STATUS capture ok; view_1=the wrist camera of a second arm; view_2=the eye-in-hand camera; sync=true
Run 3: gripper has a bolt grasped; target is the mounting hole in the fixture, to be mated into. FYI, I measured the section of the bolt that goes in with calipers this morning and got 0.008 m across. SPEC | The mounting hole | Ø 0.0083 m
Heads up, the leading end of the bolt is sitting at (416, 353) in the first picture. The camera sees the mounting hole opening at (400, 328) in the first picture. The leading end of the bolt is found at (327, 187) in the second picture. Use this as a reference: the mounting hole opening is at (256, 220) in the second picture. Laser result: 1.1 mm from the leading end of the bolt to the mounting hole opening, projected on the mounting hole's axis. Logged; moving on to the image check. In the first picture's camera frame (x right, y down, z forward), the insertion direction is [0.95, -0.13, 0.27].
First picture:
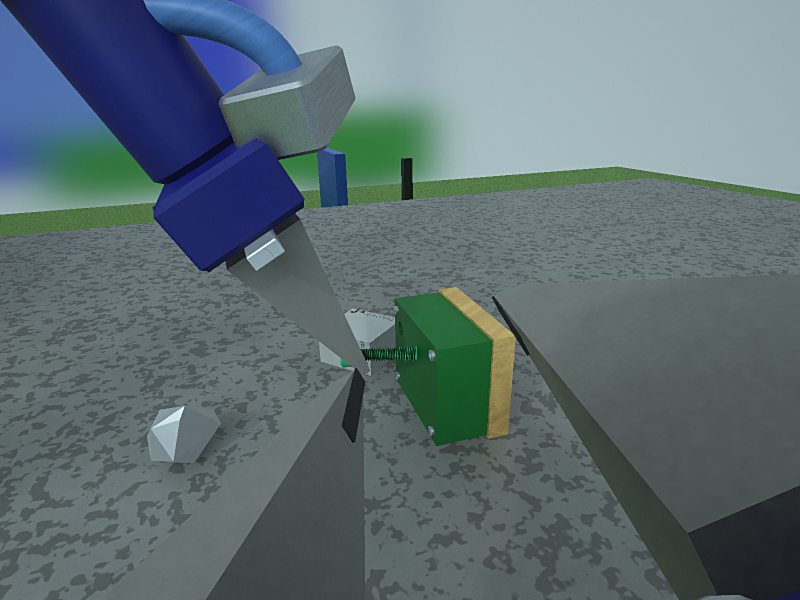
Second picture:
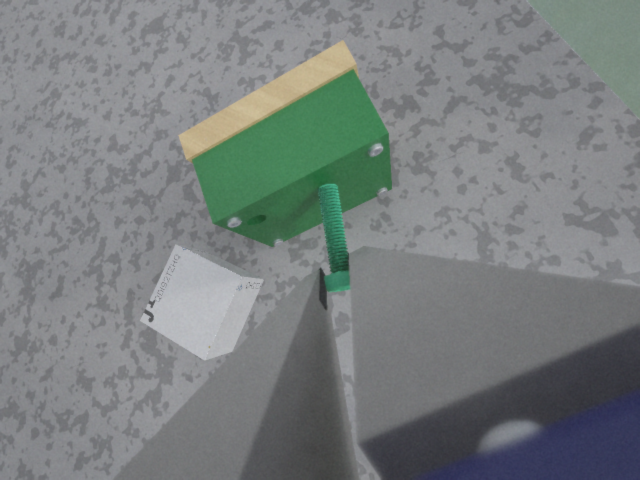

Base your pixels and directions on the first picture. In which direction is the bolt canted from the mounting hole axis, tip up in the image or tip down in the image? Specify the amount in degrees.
Down, 7.7°
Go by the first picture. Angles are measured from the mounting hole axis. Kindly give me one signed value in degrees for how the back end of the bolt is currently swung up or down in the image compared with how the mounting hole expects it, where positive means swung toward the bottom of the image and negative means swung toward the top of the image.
-7.7°
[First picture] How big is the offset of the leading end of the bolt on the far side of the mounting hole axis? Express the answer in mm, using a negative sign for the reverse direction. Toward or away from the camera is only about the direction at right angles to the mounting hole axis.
-27.2
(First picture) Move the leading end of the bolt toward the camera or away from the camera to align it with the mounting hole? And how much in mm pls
Away, 27.2 mm
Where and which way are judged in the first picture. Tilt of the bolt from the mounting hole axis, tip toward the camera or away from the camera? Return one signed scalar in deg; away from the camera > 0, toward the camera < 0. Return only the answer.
-12.2
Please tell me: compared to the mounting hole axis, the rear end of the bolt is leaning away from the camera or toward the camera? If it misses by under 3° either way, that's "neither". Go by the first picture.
Away
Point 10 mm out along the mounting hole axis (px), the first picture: (383, 330)
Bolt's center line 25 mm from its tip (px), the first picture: (368, 354)
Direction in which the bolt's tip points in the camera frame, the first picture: [1.00, -0.02, 0.05]
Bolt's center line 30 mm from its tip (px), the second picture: (339, 264)
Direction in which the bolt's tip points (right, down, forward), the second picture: [-0.14, -0.96, 0.24]
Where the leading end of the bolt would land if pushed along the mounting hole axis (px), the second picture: (326, 185)
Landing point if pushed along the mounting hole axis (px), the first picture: (418, 353)
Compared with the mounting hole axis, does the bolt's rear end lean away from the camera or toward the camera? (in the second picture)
Away
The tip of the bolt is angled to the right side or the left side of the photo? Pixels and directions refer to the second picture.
It is angled to the right side.
